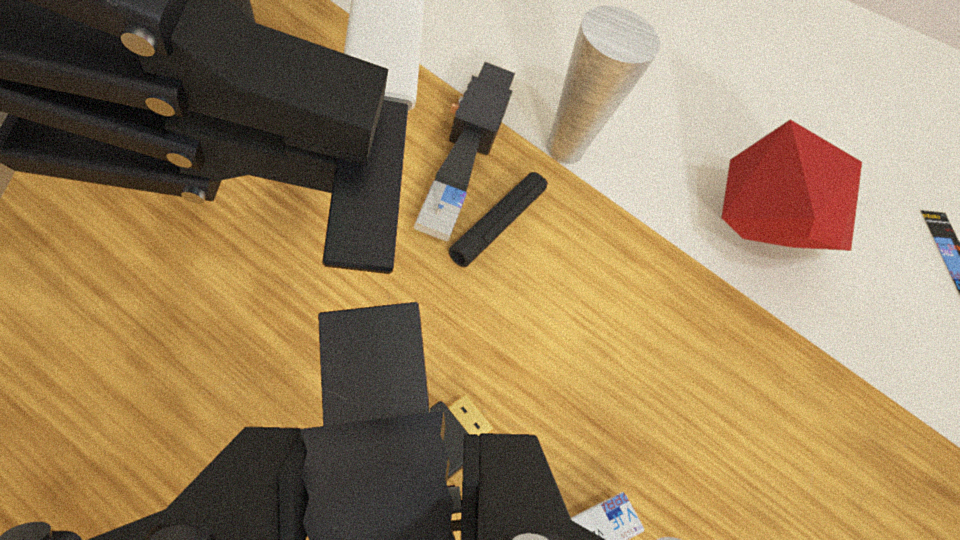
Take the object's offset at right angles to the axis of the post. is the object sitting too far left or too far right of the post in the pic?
too far right
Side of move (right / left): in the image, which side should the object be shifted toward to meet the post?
Left
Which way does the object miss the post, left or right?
right
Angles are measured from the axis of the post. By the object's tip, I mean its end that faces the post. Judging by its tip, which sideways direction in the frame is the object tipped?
Left
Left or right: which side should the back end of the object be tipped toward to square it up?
Left
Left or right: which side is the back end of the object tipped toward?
Right
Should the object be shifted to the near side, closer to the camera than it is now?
No
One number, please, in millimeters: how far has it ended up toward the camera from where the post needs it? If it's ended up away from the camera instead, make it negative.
+1.5 mm
